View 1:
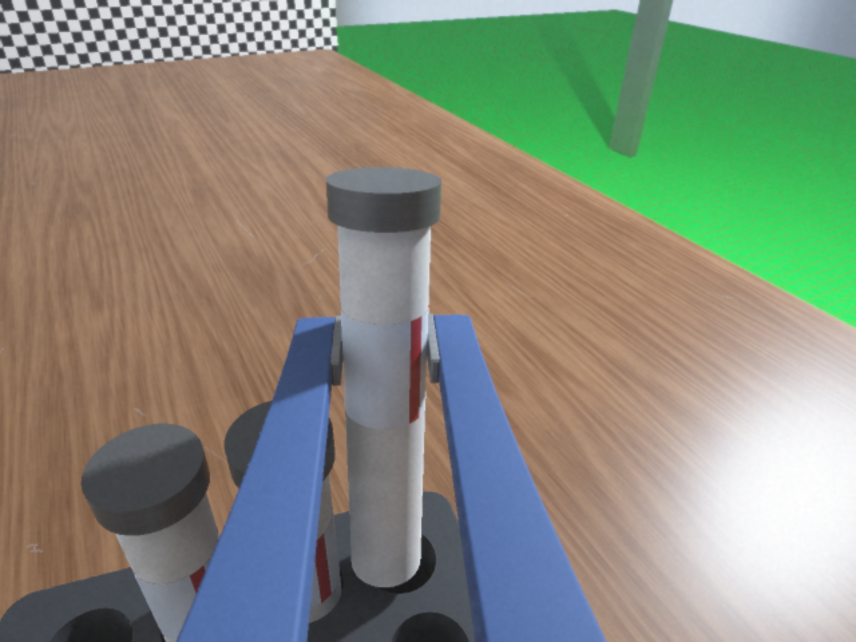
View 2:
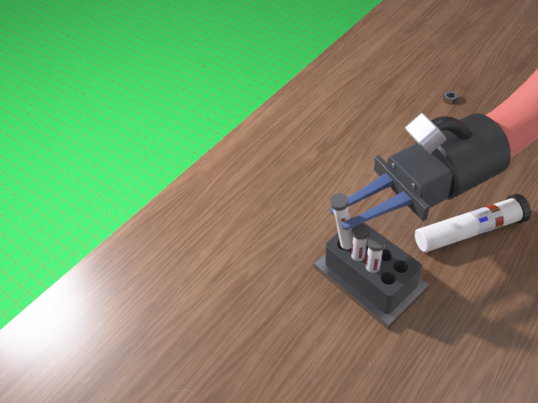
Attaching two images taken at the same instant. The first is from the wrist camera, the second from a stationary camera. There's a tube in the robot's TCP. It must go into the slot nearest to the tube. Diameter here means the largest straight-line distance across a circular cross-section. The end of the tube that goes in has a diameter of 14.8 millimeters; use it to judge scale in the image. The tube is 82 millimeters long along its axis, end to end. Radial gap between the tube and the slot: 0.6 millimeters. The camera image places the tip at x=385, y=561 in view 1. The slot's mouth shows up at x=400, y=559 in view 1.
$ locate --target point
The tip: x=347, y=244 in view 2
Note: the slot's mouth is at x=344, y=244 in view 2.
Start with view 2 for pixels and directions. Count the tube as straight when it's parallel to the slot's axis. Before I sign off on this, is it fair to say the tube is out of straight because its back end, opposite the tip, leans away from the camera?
No

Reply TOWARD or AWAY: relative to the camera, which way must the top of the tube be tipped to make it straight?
AWAY

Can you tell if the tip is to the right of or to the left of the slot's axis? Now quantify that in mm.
3.5 mm right

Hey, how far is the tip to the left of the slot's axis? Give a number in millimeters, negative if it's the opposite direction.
-3.5

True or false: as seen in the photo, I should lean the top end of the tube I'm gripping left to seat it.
False

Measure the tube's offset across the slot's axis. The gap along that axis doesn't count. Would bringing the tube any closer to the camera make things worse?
Yes

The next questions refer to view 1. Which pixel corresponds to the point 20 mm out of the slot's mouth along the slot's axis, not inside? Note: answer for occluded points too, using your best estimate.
x=400, y=502

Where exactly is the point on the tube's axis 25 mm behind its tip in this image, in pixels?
x=385, y=470

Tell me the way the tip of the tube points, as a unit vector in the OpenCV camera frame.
[-0.03, 0.90, 0.44]

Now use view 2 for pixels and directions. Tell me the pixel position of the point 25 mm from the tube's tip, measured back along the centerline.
x=345, y=231

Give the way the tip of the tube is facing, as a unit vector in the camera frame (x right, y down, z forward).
[0.20, 0.60, 0.77]

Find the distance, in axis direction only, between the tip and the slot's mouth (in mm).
2.7

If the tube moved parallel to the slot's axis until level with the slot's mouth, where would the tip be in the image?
x=347, y=245

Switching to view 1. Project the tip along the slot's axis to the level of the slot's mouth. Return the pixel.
x=386, y=568
